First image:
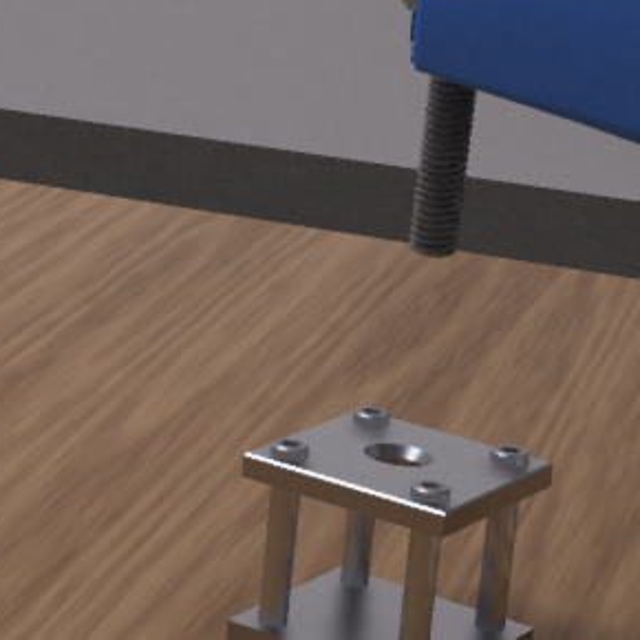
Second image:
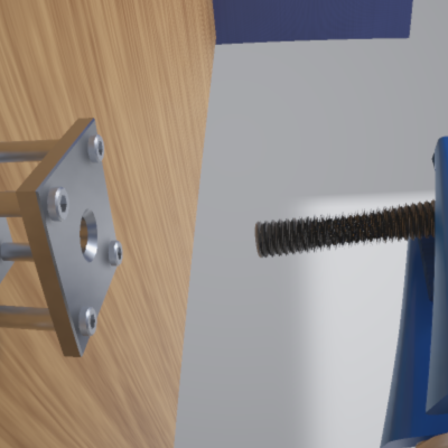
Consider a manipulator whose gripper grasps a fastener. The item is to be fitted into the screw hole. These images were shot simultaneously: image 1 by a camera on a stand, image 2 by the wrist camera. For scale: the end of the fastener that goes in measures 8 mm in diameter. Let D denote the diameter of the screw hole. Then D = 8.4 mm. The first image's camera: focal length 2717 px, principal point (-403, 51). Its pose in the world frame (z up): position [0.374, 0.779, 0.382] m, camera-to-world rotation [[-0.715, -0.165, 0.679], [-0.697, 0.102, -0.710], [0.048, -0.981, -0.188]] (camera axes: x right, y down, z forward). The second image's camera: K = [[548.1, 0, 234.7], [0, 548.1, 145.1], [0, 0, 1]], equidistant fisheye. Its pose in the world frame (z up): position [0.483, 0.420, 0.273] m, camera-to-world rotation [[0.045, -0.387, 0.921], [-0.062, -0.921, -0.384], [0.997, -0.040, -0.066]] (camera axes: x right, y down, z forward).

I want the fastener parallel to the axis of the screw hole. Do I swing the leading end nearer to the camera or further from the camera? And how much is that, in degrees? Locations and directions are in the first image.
nearer, 9°

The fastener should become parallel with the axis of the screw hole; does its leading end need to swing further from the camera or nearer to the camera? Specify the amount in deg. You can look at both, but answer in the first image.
nearer, 9°
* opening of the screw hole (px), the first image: (399, 455)
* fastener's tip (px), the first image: (432, 249)
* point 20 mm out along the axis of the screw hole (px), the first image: (411, 343)
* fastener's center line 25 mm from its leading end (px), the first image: (449, 111)
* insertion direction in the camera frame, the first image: [-0.05, 0.98, 0.19]
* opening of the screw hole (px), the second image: (89, 235)
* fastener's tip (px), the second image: (258, 239)
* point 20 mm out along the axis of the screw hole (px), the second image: (178, 234)
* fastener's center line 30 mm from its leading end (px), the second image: (403, 222)
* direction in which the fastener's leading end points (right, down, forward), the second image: [-0.97, 0.13, 0.19]
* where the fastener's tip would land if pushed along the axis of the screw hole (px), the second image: (87, 242)
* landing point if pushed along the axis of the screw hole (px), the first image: (409, 456)

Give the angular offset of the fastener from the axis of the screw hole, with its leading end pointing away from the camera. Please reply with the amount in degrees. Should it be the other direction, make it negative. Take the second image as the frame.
8

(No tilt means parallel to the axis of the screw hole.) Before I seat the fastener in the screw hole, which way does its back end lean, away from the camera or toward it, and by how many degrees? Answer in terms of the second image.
Toward the camera, by 8 degrees.
